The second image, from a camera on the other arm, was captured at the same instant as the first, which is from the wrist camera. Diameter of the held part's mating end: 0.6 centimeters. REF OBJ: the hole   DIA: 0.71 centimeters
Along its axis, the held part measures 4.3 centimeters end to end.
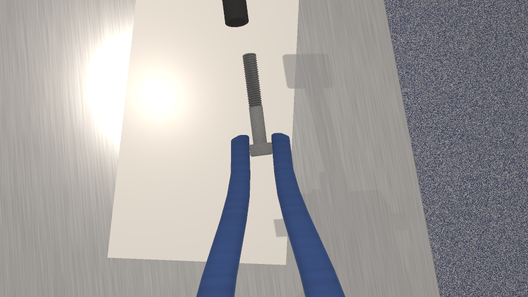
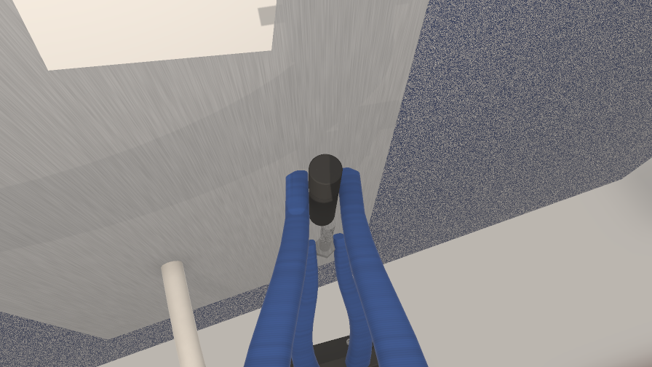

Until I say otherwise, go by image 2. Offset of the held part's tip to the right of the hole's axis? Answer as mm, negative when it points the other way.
3
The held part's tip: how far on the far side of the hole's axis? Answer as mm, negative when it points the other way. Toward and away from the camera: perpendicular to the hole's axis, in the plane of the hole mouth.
1
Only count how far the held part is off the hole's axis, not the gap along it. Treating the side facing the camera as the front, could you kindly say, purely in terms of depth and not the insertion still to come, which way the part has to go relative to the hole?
Toward the front
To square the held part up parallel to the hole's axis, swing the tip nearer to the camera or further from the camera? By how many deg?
0 degrees
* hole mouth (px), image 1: (237, 22)
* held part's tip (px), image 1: (249, 55)
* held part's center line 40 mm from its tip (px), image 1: (260, 148)
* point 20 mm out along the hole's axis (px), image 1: (243, 68)
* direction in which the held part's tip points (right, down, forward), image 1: [-0.12, -0.99, 0.02]
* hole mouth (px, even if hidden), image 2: (321, 213)
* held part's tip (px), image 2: (328, 222)
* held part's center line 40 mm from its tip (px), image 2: (324, 247)
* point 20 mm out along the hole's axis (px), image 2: (320, 228)
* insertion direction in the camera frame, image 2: [0.04, -0.40, -0.92]
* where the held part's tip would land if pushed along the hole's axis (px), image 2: (330, 211)
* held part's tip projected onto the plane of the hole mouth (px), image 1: (244, 21)
